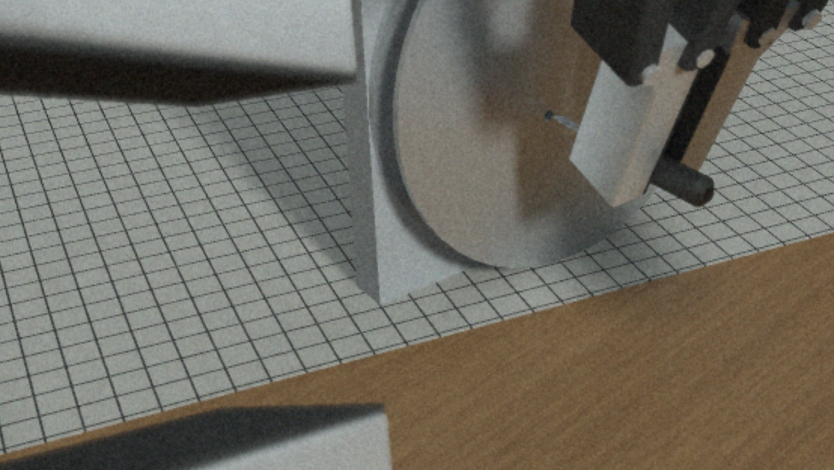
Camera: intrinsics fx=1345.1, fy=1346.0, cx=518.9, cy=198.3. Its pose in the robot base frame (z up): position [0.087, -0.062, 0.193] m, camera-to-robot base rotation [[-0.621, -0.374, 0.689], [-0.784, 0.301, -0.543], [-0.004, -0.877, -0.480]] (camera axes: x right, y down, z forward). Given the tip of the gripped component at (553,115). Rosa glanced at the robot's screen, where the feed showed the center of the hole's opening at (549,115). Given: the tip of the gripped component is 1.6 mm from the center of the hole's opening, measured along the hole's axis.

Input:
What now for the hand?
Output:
It's lined up and straight, so push it straight in.

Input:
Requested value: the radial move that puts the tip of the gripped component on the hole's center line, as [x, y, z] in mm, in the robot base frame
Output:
[0.0, 0.2, -0.4]

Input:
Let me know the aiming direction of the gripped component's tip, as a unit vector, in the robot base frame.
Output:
[1.00, 0.00, -0.01]

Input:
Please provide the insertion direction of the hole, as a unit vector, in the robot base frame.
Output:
[1.00, 0.00, 0.00]
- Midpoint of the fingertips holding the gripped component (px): (634,164)
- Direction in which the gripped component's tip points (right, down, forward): [-0.62, -0.37, 0.69]
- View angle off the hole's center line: 46°
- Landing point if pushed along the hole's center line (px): (549,113)
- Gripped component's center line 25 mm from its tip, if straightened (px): (619,149)
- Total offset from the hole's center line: 0.000 m
